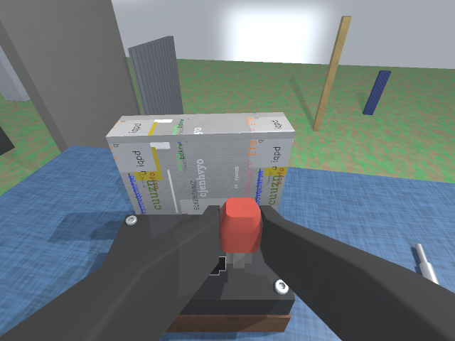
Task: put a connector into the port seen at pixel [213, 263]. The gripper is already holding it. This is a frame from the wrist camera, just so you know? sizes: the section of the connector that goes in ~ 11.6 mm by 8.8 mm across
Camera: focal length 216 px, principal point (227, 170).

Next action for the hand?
Move the connector 12 mm left and 5 mm to the far side. Then slide it straight in.
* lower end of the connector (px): (238, 257)
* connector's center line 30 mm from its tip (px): (240, 215)
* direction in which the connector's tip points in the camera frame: [0.00, 0.79, 0.61]
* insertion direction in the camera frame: [0.00, 0.79, 0.61]
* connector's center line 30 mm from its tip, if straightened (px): (240, 215)
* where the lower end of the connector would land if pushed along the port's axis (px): (237, 273)
